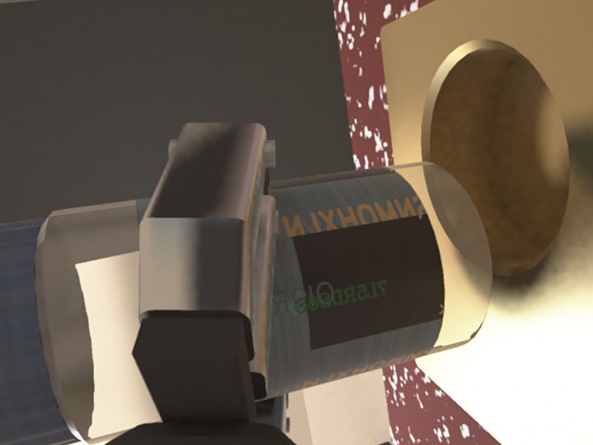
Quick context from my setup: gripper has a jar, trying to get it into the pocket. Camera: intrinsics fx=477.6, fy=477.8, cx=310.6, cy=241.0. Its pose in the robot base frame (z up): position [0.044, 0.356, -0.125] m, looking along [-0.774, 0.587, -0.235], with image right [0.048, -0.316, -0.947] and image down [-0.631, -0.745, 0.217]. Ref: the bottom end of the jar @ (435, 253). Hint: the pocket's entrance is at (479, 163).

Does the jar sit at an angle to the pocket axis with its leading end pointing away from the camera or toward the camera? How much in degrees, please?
away, 3°
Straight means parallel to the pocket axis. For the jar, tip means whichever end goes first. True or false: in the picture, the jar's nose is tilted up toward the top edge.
False
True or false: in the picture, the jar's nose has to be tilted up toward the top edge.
True
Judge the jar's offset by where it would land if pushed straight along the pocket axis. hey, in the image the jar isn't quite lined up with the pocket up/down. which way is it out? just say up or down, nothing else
down
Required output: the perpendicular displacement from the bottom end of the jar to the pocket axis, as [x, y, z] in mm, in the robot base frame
[26.1, 7.0, 0.0]
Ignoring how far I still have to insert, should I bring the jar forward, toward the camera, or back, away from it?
I should bring it forward.
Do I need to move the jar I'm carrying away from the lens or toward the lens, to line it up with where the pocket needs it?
I need to move it toward the lens.
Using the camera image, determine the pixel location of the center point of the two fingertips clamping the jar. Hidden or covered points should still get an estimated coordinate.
(256, 259)
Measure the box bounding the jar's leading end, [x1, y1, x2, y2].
[394, 168, 491, 338]
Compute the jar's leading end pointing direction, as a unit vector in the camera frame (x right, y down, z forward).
[0.94, -0.17, 0.29]
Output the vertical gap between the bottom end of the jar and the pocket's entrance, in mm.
9.1 mm
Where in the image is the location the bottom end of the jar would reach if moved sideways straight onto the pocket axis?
(447, 169)
